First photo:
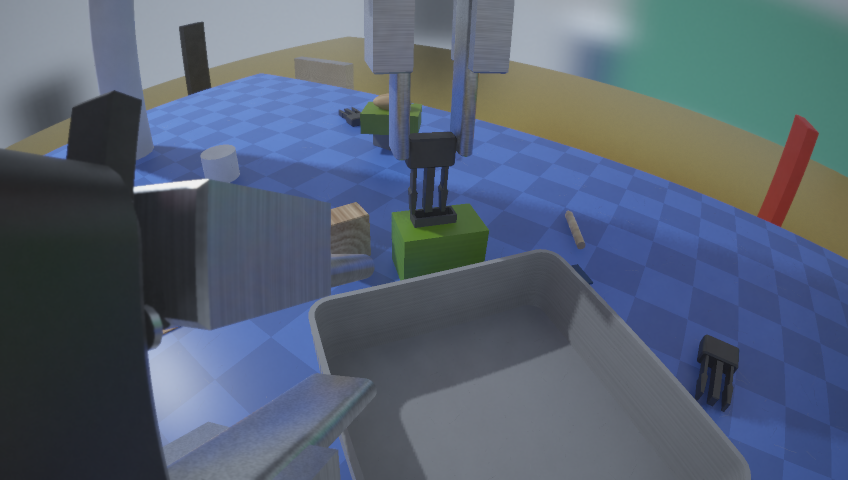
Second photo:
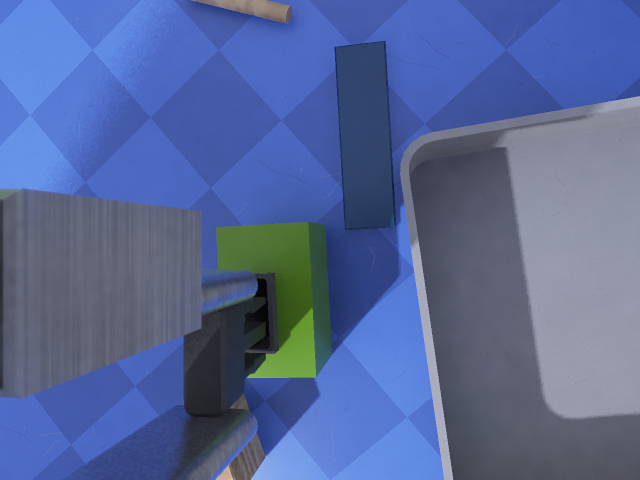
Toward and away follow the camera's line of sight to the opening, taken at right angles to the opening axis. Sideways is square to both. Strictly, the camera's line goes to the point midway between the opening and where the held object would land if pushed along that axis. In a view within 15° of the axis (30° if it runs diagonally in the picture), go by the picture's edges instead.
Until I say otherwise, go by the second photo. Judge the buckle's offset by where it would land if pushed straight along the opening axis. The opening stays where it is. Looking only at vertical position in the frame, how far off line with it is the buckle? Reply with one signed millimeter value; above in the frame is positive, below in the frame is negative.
-3.6 mm
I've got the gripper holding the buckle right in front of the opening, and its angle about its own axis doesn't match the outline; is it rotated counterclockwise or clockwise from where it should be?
It's rotated 3° clockwise from where it should be.
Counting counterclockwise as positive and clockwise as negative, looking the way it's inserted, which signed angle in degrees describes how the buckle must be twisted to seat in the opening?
3°
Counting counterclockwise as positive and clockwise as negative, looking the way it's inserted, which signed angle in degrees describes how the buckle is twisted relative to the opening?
-3°
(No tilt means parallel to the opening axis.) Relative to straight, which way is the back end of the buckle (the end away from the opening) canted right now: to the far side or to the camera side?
Camera side
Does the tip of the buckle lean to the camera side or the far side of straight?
It leans to the far side, by 2°.
